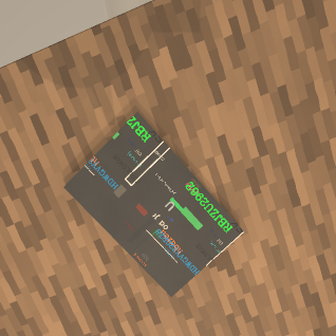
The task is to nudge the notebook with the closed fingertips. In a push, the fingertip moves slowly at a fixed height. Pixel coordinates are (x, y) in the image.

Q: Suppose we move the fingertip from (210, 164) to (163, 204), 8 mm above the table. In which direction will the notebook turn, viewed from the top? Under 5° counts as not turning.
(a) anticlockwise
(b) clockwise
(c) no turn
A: c
